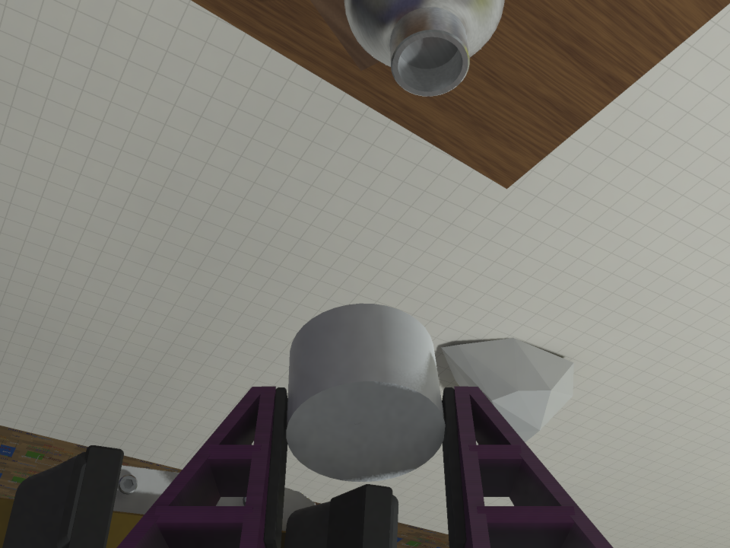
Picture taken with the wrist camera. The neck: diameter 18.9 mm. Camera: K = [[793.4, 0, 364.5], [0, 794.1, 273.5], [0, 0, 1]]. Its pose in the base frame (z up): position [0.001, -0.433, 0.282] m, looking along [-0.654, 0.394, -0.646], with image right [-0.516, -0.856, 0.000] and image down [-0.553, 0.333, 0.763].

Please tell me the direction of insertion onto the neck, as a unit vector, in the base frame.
[0.00, 0.00, -1.00]
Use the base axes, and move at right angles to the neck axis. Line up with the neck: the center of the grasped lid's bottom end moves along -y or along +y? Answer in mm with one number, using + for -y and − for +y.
14.5
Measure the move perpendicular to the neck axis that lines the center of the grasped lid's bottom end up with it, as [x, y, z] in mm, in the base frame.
[-7.4, -14.5, 0.0]
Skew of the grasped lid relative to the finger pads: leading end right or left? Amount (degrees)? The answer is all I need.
2° left
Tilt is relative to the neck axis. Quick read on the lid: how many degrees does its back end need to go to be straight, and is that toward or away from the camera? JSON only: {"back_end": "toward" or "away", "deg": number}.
{"back_end": "away", "deg": 9}
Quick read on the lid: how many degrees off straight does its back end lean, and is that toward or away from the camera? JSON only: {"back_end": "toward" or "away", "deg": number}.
{"back_end": "toward", "deg": 9}
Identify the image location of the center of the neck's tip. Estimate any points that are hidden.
(430, 65)
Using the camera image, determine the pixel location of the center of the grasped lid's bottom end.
(361, 355)
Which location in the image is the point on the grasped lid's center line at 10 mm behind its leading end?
(364, 399)
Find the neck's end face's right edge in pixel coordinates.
(469, 63)
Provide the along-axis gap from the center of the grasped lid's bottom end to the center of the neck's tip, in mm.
83.0
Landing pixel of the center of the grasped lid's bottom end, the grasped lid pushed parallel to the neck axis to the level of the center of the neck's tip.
(362, 69)
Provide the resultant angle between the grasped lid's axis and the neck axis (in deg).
10
